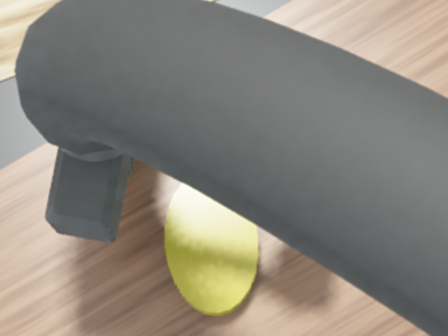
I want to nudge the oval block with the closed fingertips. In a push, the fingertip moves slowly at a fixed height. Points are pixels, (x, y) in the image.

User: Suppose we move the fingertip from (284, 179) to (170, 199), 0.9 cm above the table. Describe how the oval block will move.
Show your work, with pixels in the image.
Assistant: In the image, it goes mostly left.
The center of mass is at (211, 243).
The push's line passes above the center of mass.
Pushing left, above the center of mass, turns it counterclockwise.
Answer: It slides, and turns counterclockwise by about 45° (seen from above).
